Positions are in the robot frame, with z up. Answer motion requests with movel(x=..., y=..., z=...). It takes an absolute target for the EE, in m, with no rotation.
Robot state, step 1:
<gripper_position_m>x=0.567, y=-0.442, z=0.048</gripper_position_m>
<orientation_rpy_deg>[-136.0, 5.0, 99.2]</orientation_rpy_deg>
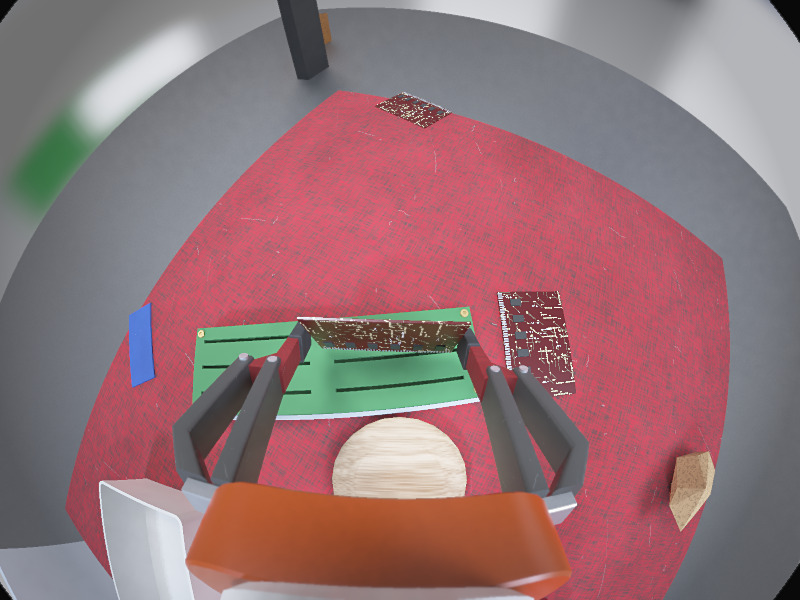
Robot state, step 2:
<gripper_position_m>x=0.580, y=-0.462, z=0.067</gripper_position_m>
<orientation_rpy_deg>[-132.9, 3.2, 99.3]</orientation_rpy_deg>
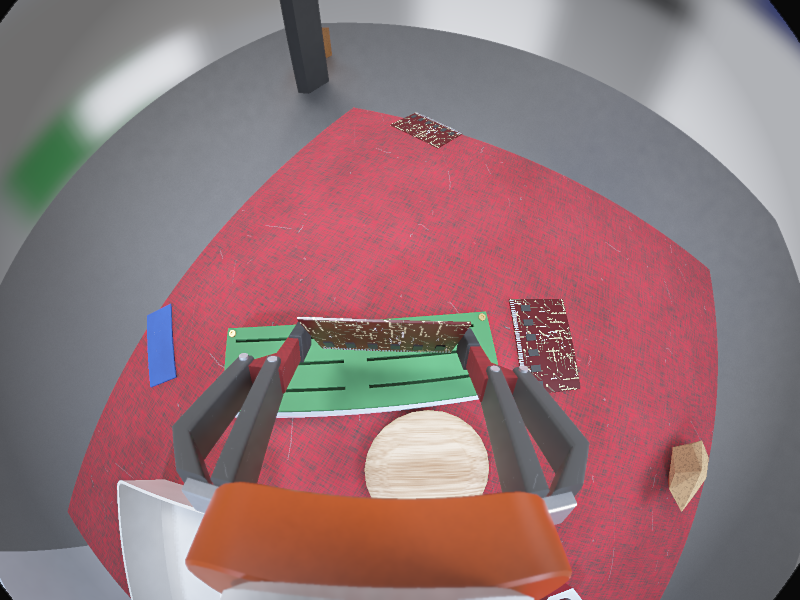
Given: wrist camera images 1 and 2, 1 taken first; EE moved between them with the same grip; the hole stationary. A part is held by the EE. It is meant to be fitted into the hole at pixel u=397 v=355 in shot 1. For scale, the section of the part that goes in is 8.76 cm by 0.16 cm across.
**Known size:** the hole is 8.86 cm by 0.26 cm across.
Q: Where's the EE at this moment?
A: x=0.580, y=-0.462, z=0.067
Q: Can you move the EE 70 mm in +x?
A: movel(x=0.650, y=-0.462, z=0.067)
